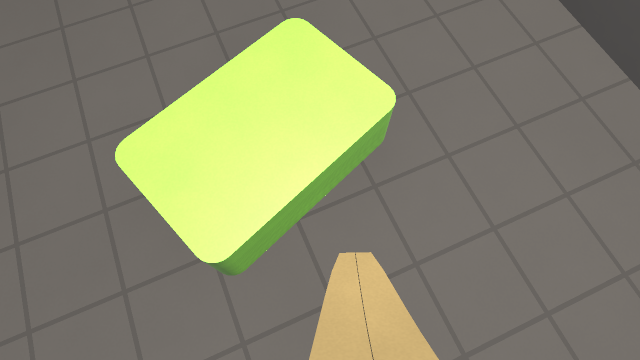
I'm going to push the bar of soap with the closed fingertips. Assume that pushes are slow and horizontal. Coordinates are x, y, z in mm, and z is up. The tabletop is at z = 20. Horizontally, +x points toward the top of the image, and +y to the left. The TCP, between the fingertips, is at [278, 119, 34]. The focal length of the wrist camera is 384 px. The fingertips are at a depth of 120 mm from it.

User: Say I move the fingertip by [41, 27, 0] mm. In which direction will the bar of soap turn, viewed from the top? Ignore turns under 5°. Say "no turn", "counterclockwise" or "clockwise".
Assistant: no turn
